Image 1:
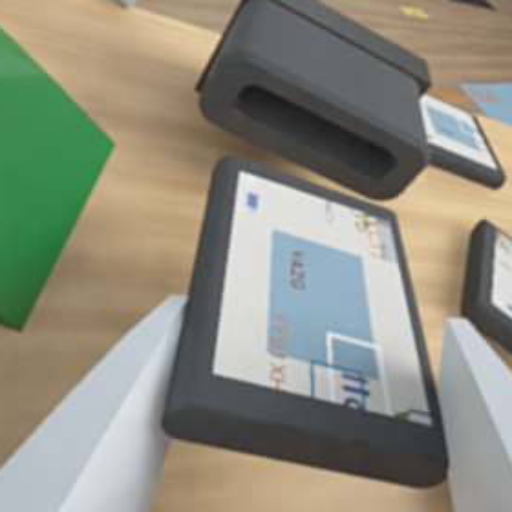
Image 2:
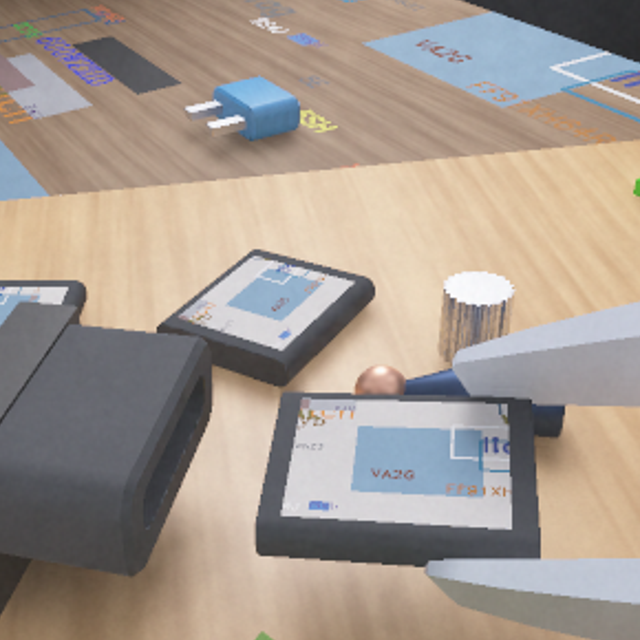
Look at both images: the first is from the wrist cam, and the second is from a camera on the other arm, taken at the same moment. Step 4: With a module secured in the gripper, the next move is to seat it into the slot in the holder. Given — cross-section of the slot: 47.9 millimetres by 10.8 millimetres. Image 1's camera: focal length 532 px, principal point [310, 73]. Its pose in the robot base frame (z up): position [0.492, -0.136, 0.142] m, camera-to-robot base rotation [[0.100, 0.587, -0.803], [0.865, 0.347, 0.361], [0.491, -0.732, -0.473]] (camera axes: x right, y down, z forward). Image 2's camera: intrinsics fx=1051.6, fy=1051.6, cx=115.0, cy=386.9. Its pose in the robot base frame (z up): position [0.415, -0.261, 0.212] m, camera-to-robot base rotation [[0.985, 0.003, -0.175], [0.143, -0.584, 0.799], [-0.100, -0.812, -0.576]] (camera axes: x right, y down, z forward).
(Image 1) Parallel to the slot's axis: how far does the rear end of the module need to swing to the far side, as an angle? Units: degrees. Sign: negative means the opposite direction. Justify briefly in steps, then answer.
If it were straight, the module would be seen about 44° from end-on
It's seen about 43° from end-on
Its rear end leans 44 - 43 = 1° to the near side, so its leading end points to the far side
Final answer: 1
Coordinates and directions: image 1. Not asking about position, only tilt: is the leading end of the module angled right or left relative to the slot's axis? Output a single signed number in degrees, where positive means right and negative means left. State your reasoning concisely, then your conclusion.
Leading end at [307, 196]
50 mm back along its center line: [314, 421]
If it were straight, that would be at [284, 423]
The difference has a component of 30.1 px right
At about 6.43 px/mm, that's 30.1 / 6.43 = 4.7 mm
Its rear end leans asin(4.7 / 50) = 5° that way, so its leading end points left
Final answer: -5
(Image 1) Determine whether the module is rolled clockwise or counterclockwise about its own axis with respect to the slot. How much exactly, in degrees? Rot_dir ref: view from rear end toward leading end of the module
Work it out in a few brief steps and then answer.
Across its leading end, its midline runs from [214, 165] to [392, 225]
Matched to the slot, that would run from [217, 160] to [389, 229]
So it's rolled about 4° counterclockwise
Final answer: 4° counterclockwise
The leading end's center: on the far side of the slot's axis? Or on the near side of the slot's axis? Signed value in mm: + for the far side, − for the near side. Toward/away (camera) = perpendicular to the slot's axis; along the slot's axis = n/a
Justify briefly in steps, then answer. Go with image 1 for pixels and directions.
Image 1: leading end at [307, 196], slot at [317, 134]
Image 2: leading end at [270, 468], slot at [176, 447]
Let g be the gap along the axis, d the offset away from image 1's camera, and s the offset to the right in image 1
s ≈ -1.0 mm
In image 1 it looks 14.8 mm out along the axis: 0.61 g + 0.79 d = 14.8
In image 2 it looks 21.2 mm out along the axis: 0.96 g + 0.24 d + 0.11 s = 21.2
Solving: g = 21.7 mm, d = 2.0 mm
Final answer: 2.0
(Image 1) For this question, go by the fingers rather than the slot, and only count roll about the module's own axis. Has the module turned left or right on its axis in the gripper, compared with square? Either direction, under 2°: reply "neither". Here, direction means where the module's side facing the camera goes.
right
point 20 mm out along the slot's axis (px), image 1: [312, 185]
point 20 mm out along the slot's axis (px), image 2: [263, 459]
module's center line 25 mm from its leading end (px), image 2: [387, 474]
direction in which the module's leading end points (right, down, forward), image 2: [-0.95, -0.02, 0.30]
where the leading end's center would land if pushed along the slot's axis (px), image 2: [177, 455]
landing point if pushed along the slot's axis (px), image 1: [313, 140]
